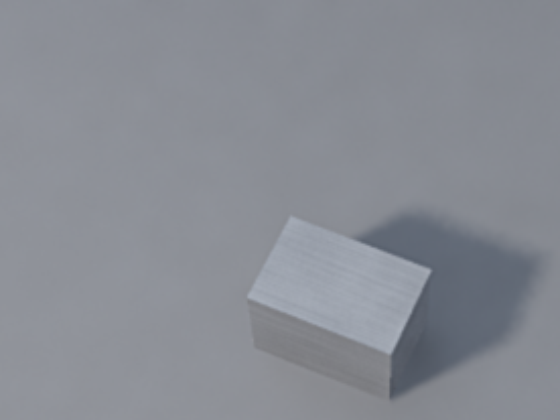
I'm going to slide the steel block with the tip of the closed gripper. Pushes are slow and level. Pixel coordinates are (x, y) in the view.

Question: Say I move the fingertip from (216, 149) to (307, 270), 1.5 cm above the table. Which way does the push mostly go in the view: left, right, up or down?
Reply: down

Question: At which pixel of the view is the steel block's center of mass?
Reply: (340, 309)

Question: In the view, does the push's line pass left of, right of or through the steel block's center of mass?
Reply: Through it

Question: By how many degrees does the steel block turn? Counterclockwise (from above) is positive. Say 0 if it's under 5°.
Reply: 0
